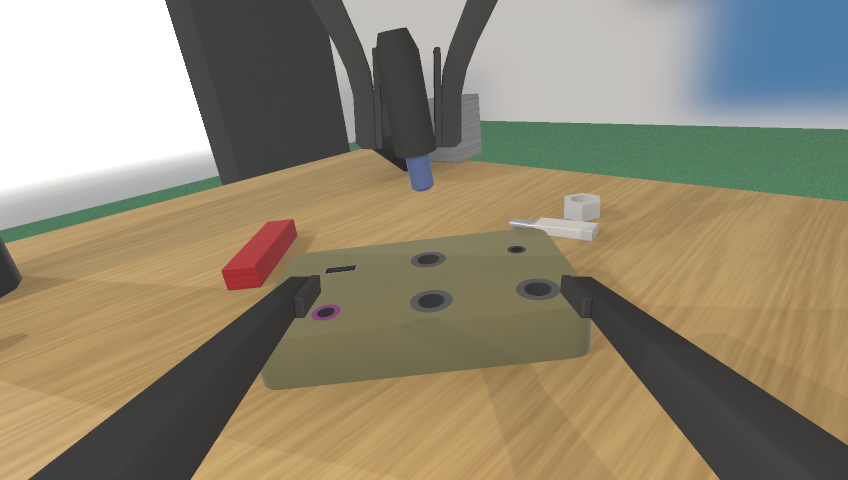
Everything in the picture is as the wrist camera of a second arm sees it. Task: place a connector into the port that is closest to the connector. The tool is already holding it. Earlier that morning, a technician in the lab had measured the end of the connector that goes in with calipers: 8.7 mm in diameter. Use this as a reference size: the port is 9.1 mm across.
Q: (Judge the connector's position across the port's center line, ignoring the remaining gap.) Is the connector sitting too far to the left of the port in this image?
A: No
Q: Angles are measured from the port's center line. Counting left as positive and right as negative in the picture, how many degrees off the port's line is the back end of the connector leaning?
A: 4°
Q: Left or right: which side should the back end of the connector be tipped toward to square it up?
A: Right
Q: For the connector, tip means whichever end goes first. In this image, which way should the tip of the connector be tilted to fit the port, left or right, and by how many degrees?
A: Left, 4 degrees
